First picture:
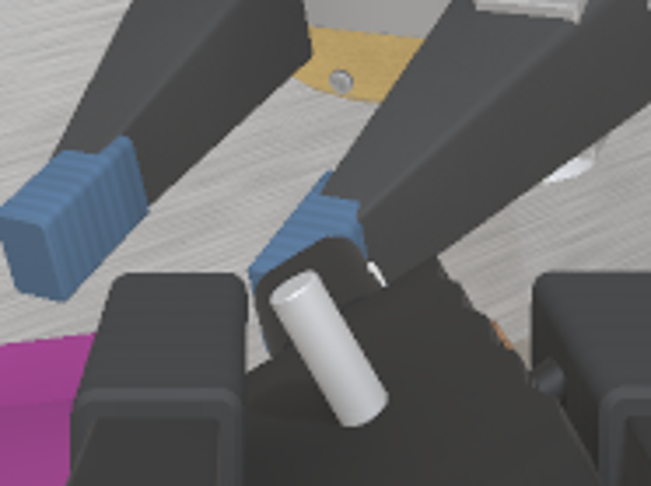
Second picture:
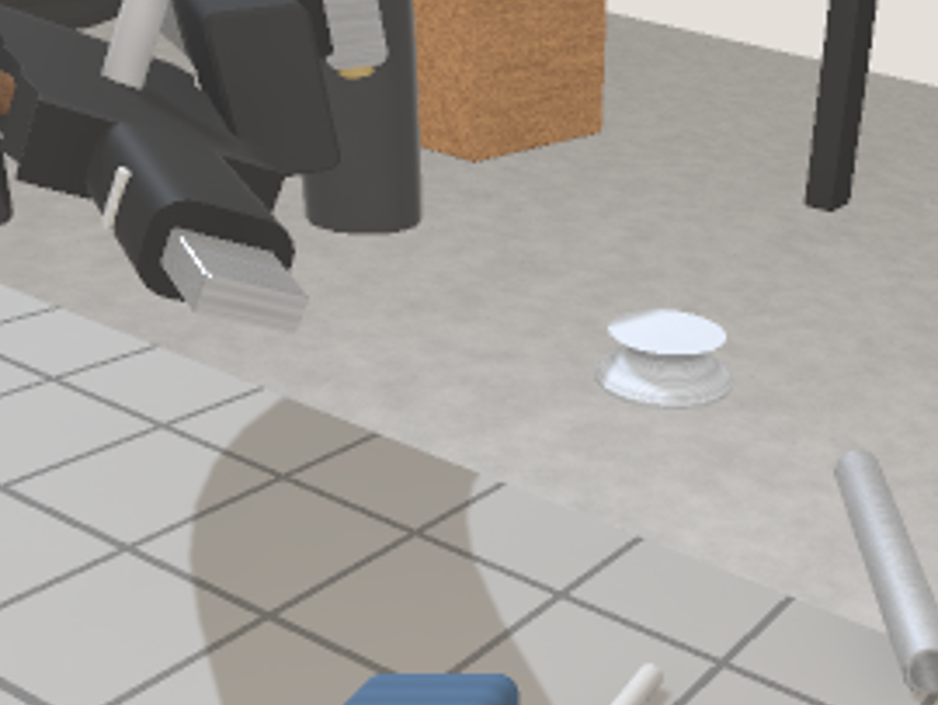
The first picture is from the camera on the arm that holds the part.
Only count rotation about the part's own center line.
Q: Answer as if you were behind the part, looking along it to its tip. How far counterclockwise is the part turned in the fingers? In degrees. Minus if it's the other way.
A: 30.4
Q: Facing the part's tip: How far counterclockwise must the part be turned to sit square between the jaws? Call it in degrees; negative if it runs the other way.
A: 30.4
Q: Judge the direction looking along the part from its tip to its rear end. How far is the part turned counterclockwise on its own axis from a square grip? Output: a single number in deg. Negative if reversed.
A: -30.4
